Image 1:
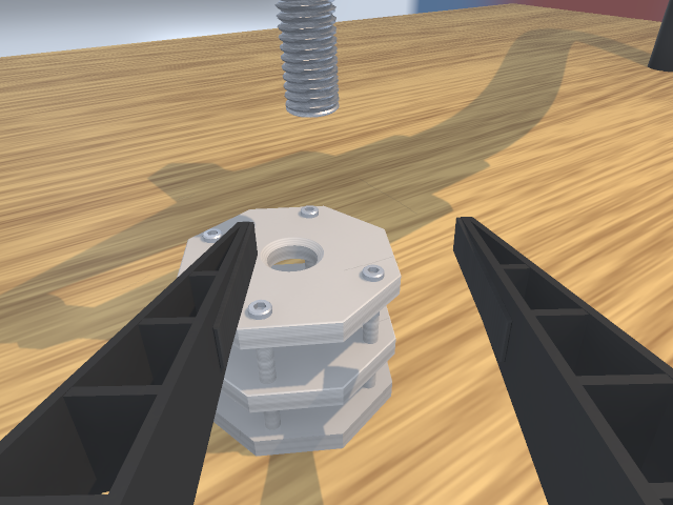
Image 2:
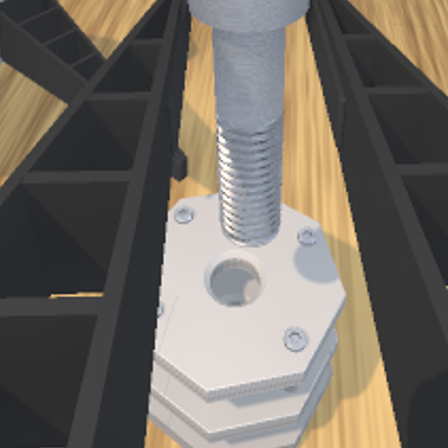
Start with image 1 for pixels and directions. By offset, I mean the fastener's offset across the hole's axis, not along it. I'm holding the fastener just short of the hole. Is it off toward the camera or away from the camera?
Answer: It's off away from the camera.

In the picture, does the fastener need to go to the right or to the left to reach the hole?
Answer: It needs to go to the left.

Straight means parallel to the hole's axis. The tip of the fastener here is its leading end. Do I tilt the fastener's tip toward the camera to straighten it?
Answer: Yes.

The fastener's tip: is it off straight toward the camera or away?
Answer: Away, by 2.9°.

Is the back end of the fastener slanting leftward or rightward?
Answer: It slants leftward.

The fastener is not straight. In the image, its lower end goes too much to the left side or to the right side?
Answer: right
